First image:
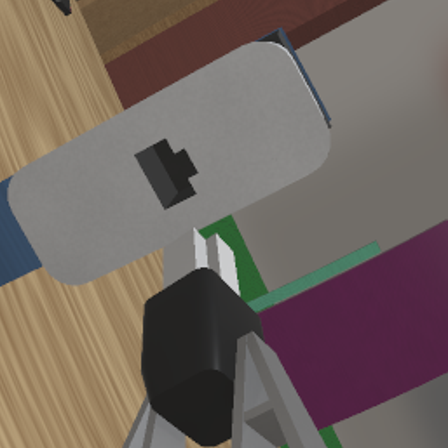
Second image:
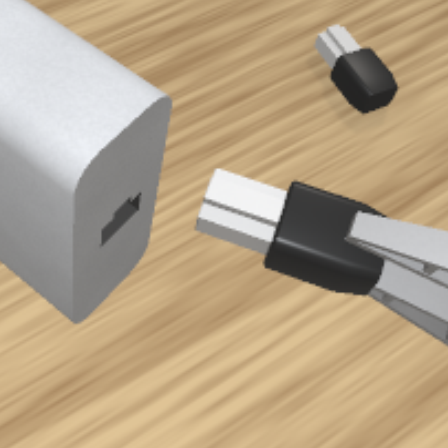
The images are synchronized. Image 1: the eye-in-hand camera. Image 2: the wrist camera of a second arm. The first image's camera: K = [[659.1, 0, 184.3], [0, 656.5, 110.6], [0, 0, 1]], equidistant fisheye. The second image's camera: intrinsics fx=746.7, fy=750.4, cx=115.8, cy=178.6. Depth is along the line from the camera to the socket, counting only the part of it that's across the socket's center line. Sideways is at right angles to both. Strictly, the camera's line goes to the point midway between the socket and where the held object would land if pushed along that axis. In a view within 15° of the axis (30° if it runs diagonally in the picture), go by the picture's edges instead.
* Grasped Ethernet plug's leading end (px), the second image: (205, 199)
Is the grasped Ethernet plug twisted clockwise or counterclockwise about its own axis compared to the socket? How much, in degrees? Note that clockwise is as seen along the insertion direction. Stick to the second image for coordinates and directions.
Counterclockwise, 8 degrees
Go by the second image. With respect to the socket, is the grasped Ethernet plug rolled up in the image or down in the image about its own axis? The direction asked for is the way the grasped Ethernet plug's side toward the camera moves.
Down
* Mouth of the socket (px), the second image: (120, 219)
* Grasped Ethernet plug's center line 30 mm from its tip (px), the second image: (351, 248)
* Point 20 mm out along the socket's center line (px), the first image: (141, 199)
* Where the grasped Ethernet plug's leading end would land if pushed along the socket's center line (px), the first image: (206, 241)
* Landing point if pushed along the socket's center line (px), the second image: (167, 172)
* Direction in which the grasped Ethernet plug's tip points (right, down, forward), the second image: [-0.93, -0.32, 0.18]
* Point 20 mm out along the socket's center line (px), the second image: (201, 280)
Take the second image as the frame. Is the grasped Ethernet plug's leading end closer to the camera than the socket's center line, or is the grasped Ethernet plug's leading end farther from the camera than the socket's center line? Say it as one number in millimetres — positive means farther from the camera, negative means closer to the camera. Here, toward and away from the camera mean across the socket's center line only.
+6.8
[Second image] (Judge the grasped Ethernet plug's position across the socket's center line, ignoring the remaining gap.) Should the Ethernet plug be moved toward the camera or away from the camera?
toward the camera
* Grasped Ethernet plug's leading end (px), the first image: (199, 258)
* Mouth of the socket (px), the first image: (165, 174)
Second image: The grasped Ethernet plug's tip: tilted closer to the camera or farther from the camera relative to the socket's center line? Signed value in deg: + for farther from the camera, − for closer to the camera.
-9
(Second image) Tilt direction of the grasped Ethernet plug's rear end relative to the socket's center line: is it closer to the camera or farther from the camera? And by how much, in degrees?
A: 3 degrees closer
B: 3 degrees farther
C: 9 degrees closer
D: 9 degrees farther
D
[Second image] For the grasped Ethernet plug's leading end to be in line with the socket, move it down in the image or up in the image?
Down
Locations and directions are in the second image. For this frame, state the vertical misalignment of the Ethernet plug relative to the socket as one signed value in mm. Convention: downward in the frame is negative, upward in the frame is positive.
+13.3 mm
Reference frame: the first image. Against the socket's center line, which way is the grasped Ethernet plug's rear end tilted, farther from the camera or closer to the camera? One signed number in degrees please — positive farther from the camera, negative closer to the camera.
+9
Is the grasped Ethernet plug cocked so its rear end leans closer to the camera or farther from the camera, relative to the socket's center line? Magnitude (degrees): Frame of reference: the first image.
Farther, 9 degrees
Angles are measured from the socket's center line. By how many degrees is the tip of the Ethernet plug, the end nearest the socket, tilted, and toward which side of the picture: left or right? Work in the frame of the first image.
17° to the left
